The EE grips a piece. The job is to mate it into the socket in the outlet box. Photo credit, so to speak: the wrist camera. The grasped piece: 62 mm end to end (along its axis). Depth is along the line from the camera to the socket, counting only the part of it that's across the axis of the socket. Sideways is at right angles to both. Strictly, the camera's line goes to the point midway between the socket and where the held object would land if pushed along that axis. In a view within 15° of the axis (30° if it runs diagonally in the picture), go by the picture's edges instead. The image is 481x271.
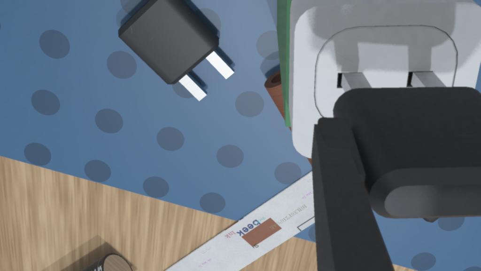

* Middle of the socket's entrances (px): (384, 79)
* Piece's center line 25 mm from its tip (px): (413, 115)
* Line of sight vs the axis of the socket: 27°
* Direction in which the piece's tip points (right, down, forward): [-0.05, -0.50, 0.86]
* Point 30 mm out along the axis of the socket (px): (407, 125)
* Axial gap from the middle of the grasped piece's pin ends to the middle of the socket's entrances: 2.5 mm
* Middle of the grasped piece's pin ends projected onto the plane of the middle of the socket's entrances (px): (385, 74)
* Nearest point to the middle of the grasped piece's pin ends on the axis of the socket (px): (386, 83)

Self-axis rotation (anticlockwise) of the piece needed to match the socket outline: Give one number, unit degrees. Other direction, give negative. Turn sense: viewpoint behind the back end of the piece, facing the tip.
2

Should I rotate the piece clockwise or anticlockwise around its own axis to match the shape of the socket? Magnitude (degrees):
2° anticlockwise

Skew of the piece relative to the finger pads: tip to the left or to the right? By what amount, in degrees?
4° left

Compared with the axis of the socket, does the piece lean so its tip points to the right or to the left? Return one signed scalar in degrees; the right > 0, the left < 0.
-4

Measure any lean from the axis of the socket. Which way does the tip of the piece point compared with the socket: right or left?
Left

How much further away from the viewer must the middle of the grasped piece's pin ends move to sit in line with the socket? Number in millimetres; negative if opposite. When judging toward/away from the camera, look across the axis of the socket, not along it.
1.5

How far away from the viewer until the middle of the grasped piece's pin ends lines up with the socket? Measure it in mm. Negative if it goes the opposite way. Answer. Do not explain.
1.5

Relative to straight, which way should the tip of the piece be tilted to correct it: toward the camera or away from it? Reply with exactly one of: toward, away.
away

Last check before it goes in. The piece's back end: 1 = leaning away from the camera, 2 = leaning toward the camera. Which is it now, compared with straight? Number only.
1
